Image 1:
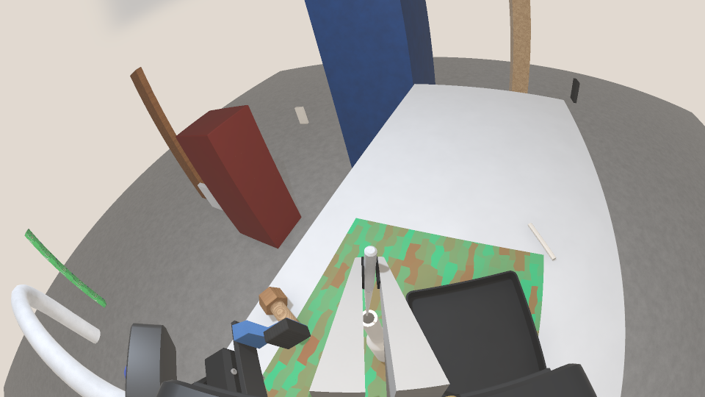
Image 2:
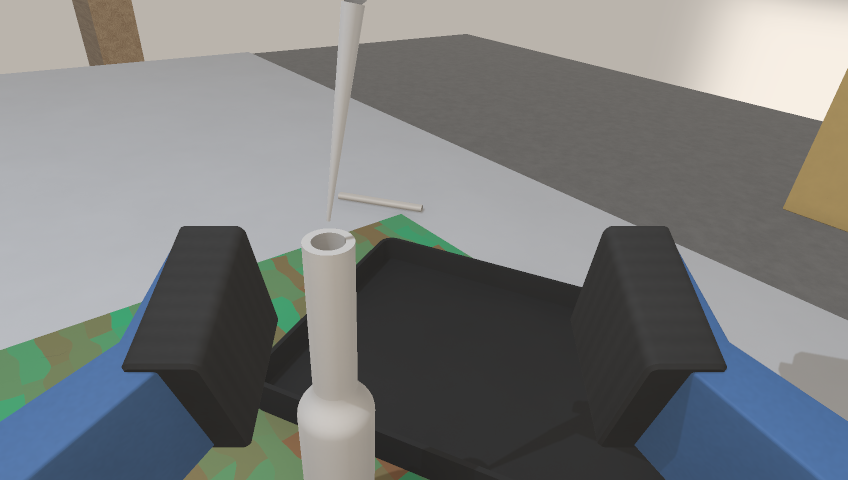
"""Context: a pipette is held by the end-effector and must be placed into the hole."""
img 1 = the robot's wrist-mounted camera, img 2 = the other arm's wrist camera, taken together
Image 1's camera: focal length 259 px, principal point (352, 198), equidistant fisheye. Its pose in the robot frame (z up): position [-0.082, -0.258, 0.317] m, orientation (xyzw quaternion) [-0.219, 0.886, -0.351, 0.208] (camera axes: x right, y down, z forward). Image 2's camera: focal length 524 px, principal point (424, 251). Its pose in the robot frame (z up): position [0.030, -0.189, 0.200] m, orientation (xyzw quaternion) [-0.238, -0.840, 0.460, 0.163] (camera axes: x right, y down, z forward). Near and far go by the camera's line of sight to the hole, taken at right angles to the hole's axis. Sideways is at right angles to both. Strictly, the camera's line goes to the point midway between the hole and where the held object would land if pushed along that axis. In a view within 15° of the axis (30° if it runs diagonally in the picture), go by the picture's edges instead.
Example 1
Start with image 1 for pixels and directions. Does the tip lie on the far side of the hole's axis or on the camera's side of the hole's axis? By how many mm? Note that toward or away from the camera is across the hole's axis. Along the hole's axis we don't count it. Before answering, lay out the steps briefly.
Image 1: tip at (366, 315), hole at (368, 318)
Image 2: tip at (328, 220), hole at (328, 241)
Let g be the gap along the axis, d the offset away from image 1's camera, and s the offset to the right in image 1
s ≈ -0.1 mm
In image 1 it looks 2.2 mm out along the axis: 0.38 g + 0.93 d = 2.2
In image 2 it looks 5.3 mm out along the axis: 0.86 g + 0.1 d + 0.5 s = 5.3
Solving: g = 6.2 mm, d = -0.2 mm
Answer: camera's side, 0.2 mm

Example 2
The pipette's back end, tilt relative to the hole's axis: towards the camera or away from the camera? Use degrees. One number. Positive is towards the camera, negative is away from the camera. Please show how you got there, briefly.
Tip at (366, 315)
50 mm back along its center line: (368, 289)
If it were straight, that would be at (352, 286)
The difference has a component of 9.0 px towards the camera
At about 1.49 px/mm, that's 9.0 / 1.49 = 6.0 mm
Its back end leans asin(6.0 / 50) = 7° that way, so its tip points away from the camera
Answer: 7

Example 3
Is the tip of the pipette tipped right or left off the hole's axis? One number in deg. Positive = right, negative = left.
-9
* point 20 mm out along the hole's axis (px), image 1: (363, 308)
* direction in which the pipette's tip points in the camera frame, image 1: [0.03, 0.69, 0.72]
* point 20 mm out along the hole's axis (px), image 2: (325, 171)
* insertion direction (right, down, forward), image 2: [-0.05, 0.85, 0.52]
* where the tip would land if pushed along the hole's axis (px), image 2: (329, 241)
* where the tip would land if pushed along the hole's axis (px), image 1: (368, 318)
